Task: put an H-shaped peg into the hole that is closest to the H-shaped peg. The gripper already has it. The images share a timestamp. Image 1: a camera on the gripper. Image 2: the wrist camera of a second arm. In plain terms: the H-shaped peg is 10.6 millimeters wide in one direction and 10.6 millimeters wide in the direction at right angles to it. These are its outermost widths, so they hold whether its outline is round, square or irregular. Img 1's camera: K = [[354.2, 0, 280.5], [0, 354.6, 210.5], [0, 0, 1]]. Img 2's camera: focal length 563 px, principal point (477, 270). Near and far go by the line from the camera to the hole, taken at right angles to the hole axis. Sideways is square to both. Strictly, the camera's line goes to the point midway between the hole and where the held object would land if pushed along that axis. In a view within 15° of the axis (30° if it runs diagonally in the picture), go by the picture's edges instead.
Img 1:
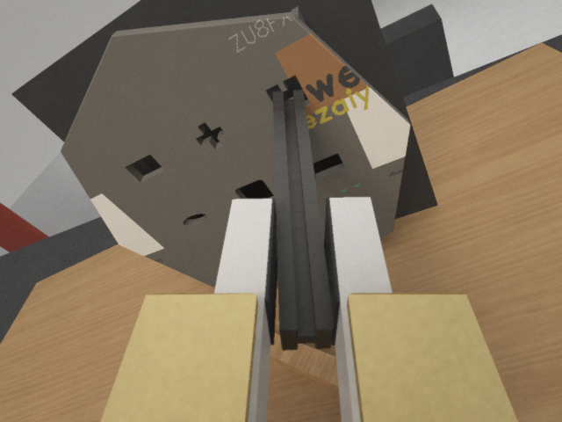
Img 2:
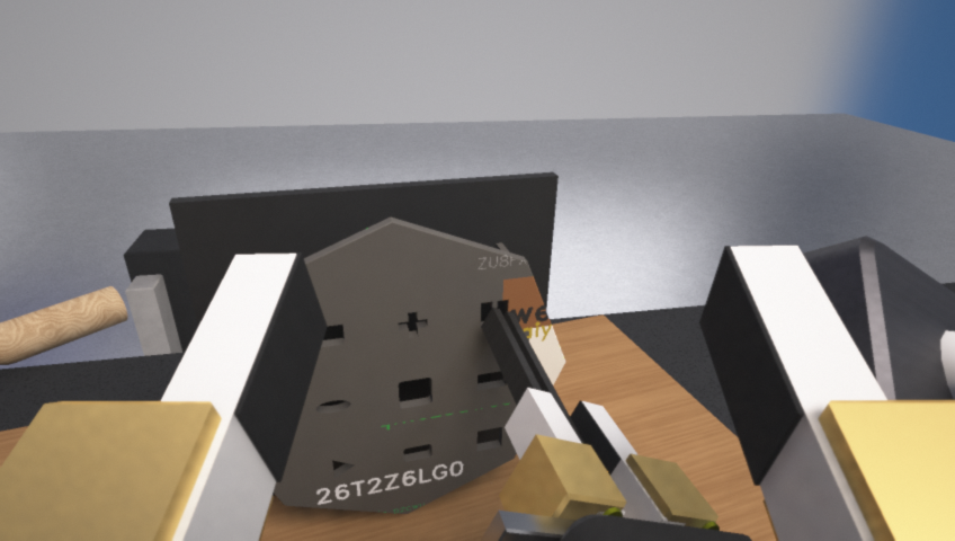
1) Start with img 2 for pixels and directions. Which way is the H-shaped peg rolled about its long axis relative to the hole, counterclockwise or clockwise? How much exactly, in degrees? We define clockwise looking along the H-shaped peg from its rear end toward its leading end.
Clockwise, 26 degrees

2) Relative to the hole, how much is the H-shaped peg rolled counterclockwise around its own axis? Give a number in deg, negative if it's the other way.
-26

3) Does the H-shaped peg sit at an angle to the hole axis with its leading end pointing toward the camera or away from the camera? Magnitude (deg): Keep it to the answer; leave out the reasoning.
Toward, 6 degrees

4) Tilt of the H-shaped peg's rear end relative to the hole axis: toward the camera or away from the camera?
Away

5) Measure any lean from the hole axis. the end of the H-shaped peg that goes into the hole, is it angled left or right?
right

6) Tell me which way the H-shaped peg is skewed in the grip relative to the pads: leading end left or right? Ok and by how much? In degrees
Left, 3 degrees
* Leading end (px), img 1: (288, 103)
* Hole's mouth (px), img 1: (288, 97)
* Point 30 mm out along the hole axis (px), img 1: (286, 142)
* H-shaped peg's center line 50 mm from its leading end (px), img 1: (296, 208)
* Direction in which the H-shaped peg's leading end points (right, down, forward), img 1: [-0.03, -0.76, 0.65]
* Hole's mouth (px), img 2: (494, 314)
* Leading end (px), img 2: (496, 319)
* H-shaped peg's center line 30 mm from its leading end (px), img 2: (521, 367)
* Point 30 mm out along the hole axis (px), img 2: (518, 353)
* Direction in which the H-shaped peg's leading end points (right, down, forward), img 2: [-0.28, -0.54, 0.79]
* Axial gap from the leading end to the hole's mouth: 3.6 mm
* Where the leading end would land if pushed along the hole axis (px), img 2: (494, 315)
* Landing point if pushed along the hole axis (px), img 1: (288, 98)

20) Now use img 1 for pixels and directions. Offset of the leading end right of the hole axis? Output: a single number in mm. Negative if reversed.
0.2
